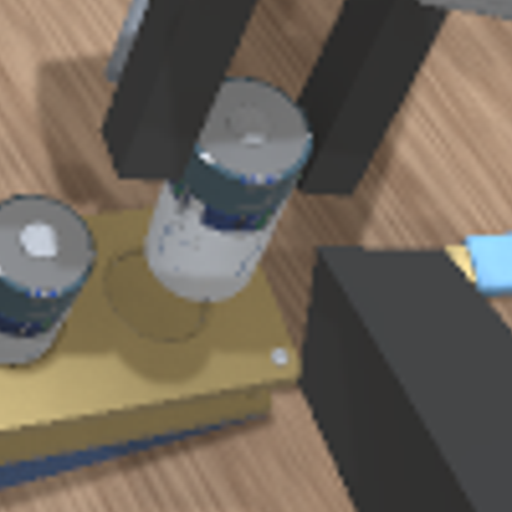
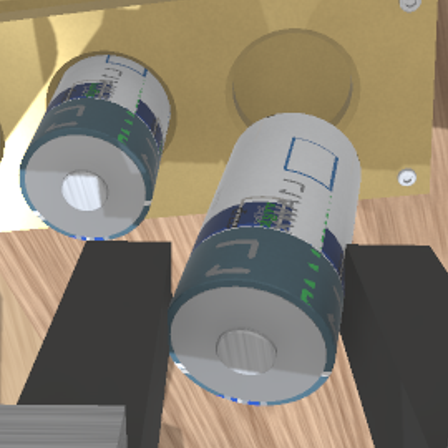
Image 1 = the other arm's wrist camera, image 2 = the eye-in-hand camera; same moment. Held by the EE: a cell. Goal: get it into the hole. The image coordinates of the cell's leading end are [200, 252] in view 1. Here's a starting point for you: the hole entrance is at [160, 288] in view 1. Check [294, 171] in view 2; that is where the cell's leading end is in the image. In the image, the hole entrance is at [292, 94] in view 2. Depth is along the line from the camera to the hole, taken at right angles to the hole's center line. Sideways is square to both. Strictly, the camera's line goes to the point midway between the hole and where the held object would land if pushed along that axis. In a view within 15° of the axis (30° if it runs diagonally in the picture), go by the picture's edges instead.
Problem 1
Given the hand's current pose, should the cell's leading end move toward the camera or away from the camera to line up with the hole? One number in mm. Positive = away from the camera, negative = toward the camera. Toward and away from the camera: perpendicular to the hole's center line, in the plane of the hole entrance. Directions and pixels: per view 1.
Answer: 3
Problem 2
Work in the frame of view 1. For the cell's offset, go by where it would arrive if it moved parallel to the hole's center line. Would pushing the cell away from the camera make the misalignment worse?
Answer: No
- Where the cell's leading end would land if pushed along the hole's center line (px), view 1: [164, 304]
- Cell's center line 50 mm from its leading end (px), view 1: [249, 127]
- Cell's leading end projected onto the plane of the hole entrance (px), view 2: [291, 112]
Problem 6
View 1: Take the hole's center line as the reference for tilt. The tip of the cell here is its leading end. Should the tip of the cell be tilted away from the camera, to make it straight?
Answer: No
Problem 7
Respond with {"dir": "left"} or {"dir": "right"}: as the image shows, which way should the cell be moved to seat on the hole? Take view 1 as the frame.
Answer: {"dir": "left"}
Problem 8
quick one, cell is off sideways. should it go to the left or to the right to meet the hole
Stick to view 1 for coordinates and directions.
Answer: to the left
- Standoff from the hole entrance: 25 mm
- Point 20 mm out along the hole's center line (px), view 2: [294, 139]
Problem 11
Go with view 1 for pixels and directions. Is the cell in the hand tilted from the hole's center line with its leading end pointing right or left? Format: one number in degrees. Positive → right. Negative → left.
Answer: 7
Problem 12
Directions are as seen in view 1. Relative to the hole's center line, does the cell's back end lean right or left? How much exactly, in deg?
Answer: Left, 7°
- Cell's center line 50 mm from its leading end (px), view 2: [247, 348]
